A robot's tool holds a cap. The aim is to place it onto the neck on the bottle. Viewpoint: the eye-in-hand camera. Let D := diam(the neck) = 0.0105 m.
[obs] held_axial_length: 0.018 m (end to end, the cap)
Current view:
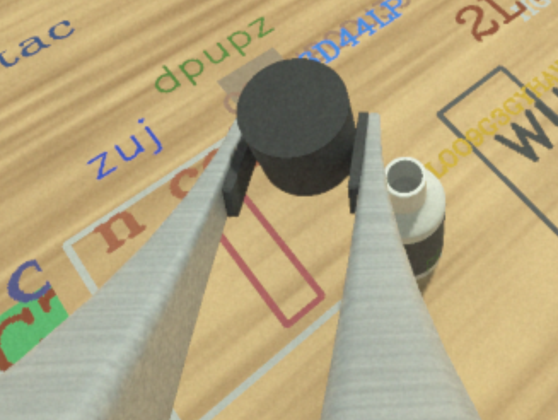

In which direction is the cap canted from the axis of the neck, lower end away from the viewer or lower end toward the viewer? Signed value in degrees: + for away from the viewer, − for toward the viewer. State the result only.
4.9
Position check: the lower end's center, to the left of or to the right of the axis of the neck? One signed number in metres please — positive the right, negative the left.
-0.0174
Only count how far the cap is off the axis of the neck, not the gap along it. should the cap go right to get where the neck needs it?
yes
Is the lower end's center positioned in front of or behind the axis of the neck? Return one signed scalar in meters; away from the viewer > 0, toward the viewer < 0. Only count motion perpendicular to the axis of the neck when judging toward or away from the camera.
-0.0124
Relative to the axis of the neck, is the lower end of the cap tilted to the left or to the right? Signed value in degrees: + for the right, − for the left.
1.5
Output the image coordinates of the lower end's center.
(310, 150)
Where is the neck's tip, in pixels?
(404, 176)
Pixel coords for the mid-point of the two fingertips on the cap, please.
(311, 124)
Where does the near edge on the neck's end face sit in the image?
(408, 196)
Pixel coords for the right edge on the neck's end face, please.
(426, 172)
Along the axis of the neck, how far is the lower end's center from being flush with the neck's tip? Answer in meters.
0.0437 m
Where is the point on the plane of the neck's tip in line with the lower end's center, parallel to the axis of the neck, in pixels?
(336, 241)
